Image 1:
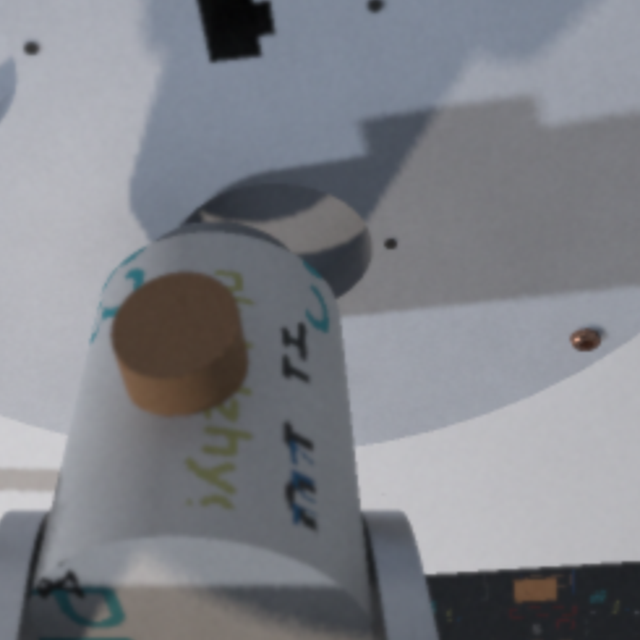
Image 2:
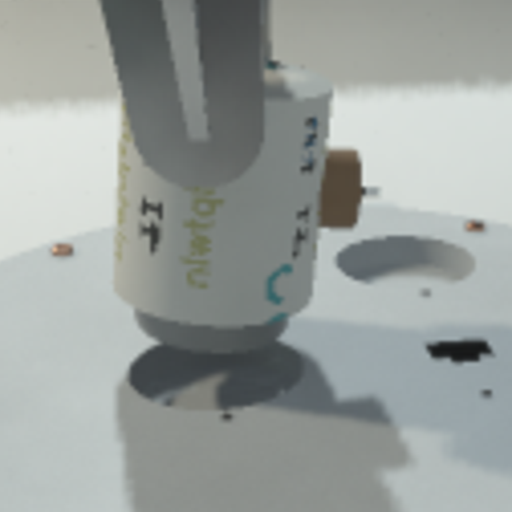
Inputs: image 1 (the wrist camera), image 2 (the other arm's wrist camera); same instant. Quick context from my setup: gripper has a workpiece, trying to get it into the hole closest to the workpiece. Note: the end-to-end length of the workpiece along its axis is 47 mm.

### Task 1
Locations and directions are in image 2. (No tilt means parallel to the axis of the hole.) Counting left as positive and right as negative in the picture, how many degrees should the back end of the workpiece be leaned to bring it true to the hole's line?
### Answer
6°
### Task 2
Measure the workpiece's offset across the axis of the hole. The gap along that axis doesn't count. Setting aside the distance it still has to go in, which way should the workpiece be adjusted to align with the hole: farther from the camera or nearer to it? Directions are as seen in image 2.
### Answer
Nearer
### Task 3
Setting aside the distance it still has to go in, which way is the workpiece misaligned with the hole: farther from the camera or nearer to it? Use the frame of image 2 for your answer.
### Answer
Farther
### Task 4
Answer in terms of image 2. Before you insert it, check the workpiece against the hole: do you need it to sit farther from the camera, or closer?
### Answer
Closer
